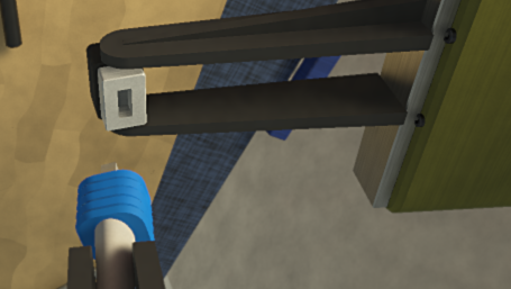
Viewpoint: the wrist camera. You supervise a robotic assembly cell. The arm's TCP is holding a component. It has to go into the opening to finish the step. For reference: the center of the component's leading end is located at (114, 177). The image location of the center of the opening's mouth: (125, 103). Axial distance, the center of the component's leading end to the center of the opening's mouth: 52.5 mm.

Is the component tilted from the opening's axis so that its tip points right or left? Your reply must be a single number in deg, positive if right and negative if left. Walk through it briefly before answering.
Tip at (114, 177)
30 mm back along its center line: (115, 269)
If it were straight, that would be at (142, 269)
The difference has a component of 25.7 px left
At about 4.55 px/mm, that's 25.7 / 4.55 = 5.6 mm
Its back end leans asin(5.6 / 30) = 11° that way, so its tip points right
So: 11

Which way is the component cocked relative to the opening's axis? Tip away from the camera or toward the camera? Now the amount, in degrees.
Away, 4°

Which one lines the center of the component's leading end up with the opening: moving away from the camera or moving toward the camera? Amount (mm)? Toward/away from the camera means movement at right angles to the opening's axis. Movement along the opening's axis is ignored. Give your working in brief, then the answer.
Tip at (114, 177), opening at (125, 103)
Gap along the axis ≈ 52.5 mm
Pushed straight in, it lands at (81, 72)
Its miss has a component of 44.6 px toward the camera
Scale that way ≈ 2.38 px/mm
Offset = 44.6 / 2.38 = 18.7 mm
So: Away, 18.7 mm

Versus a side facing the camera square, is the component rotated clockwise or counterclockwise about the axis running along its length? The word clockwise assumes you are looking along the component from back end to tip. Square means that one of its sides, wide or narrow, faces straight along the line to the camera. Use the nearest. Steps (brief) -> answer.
Across its tip, its midline runs from (107, 179) to (121, 176)
Square to the camera, that would run from (107, 177) to (121, 177)
So it's rolled about 16° counterclockwise
So: Counterclockwise

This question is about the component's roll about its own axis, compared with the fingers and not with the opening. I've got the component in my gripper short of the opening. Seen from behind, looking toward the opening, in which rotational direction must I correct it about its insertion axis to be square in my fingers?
Clockwise

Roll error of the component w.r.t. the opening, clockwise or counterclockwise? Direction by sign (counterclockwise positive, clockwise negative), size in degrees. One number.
13

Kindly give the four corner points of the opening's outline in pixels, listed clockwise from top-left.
(117, 90), (131, 88), (132, 116), (118, 118)

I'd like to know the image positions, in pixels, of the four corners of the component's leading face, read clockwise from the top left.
(101, 164), (115, 161), (126, 190), (113, 193)

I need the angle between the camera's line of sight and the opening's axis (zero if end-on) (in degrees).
38°
